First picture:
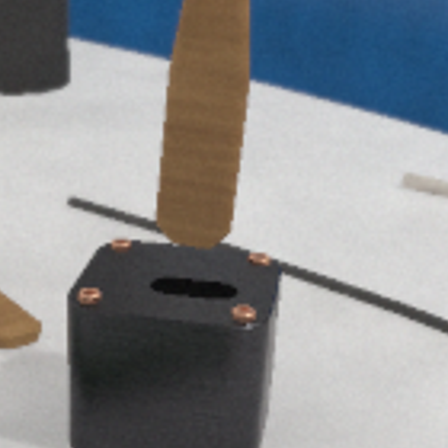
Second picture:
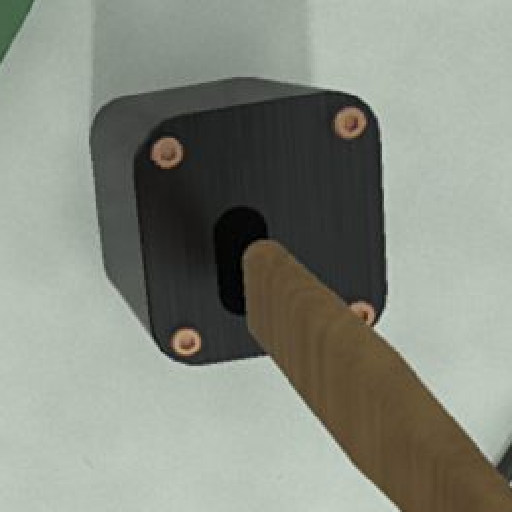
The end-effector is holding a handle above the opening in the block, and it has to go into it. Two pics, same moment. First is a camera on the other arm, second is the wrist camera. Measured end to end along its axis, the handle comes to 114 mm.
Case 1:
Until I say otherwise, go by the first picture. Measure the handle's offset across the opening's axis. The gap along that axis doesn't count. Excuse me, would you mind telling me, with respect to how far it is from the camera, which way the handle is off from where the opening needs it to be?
Too near the camera
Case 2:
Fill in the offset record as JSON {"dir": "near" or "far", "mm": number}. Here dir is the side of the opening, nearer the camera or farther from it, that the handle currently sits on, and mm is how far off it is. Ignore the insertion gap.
{"dir": "near", "mm": 2}
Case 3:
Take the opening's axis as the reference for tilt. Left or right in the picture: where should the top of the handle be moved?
Left
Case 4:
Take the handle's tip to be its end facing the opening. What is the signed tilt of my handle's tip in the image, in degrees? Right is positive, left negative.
-4°
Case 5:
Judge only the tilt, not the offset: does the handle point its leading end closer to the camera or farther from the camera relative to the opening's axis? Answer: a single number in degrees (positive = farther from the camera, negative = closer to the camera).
3
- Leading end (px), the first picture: (191, 242)
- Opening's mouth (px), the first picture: (193, 288)
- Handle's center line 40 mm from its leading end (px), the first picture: (211, 57)
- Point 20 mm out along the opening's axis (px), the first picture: (197, 200)
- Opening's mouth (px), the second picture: (242, 261)
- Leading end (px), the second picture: (256, 280)
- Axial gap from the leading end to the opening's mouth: 11 mm
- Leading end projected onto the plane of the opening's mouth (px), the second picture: (229, 259)
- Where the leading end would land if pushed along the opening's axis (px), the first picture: (189, 291)
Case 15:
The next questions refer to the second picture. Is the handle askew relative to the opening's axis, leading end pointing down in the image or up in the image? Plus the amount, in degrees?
Up, 5°
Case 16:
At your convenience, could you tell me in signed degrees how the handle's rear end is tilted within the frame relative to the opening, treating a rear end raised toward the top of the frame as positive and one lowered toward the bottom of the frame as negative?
-5°
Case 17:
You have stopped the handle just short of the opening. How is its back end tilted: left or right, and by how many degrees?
Left, 2°
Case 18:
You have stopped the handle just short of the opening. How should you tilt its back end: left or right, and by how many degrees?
Right, 2°
